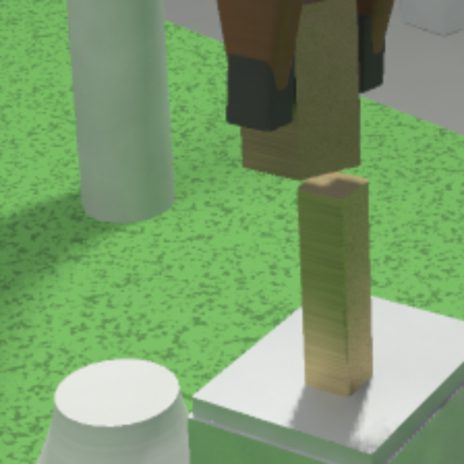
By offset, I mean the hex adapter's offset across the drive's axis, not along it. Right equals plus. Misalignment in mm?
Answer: -7 mm
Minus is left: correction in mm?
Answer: 7 mm
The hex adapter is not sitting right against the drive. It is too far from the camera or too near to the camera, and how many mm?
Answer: Too near to the camera, by 7 mm.
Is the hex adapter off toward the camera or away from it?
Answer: toward
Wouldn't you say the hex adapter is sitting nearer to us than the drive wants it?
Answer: Yes
